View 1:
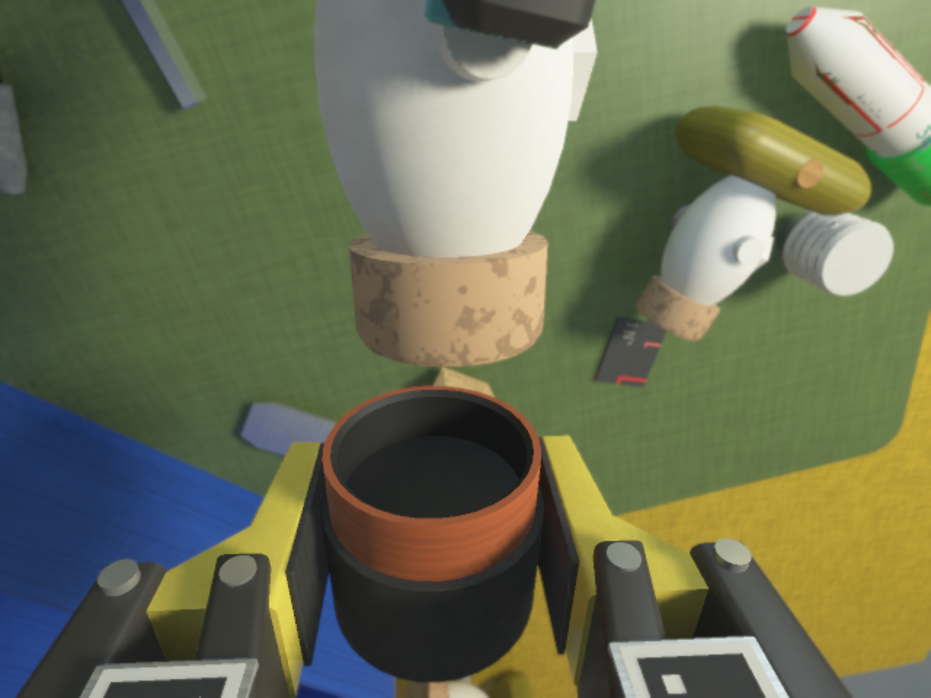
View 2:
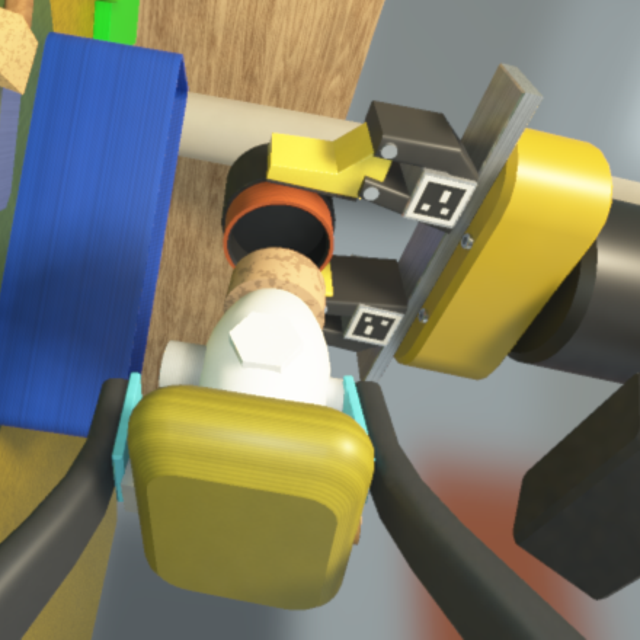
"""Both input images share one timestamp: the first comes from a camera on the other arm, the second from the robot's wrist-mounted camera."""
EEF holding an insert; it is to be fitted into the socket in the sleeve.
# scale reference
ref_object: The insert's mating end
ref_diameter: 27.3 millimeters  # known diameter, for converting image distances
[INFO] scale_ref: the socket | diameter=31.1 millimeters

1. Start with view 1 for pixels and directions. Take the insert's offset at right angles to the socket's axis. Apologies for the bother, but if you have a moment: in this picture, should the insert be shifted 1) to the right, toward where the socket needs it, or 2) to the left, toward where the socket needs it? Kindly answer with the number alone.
2
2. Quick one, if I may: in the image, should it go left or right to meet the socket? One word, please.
left
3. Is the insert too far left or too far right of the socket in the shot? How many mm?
Right, 2.7 mm
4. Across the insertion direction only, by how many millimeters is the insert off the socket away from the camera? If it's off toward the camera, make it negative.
+0.9 mm
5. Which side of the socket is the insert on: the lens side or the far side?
the far side
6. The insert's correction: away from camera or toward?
Toward the camera.
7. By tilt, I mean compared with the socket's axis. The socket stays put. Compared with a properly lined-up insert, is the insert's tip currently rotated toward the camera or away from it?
The tip is rotated 6° toward the camera.
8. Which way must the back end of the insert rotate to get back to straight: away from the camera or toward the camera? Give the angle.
Toward the camera, 6°
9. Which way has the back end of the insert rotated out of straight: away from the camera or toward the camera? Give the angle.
Away from the camera, 6°
